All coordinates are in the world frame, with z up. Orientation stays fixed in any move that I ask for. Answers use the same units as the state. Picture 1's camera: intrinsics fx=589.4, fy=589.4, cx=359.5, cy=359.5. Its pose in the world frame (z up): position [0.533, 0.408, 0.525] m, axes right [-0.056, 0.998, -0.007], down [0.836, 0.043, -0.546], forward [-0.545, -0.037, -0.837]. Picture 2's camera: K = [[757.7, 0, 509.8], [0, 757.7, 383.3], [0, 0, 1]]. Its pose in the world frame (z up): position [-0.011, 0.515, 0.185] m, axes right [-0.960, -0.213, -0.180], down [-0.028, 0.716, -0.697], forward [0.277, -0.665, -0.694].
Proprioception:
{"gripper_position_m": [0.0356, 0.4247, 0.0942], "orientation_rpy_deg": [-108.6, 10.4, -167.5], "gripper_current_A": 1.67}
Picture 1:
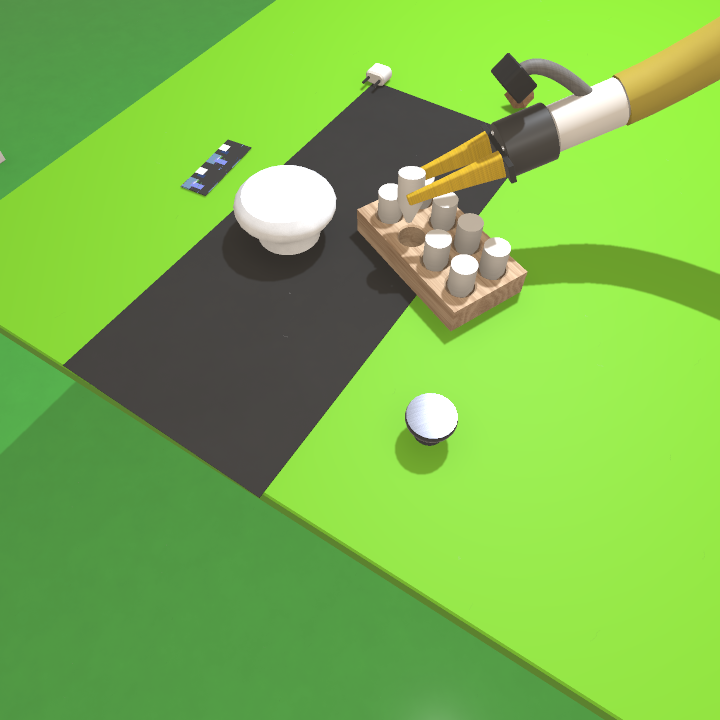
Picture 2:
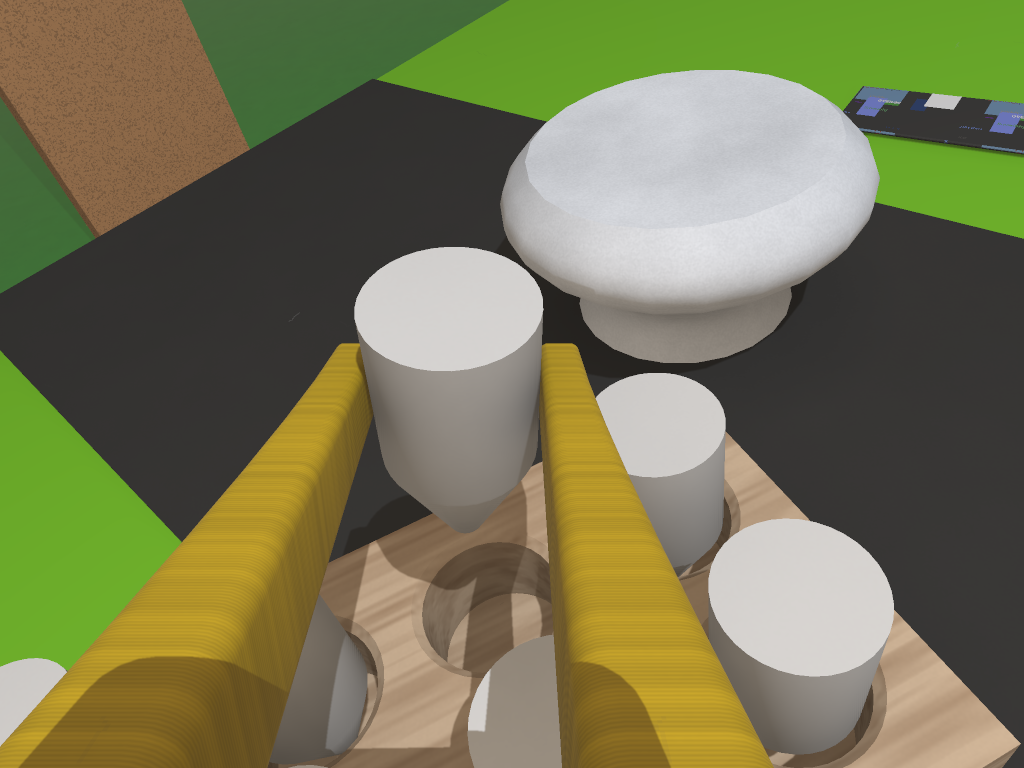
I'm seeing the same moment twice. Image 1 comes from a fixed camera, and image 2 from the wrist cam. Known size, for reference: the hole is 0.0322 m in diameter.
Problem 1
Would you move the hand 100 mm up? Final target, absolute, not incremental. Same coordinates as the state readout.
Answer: [0.0356, 0.4247, 0.1942]

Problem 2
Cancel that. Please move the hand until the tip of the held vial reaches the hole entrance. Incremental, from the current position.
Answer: [-0.0015, 0.0051, -0.0237]
